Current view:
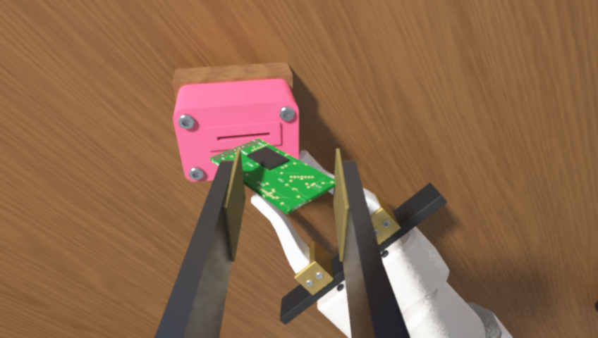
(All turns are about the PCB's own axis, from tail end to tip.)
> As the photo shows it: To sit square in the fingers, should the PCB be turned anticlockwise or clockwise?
Clockwise
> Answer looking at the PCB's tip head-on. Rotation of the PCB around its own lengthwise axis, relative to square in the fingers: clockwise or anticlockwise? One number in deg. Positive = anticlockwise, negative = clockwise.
-1.9
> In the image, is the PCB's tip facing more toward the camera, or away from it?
Away
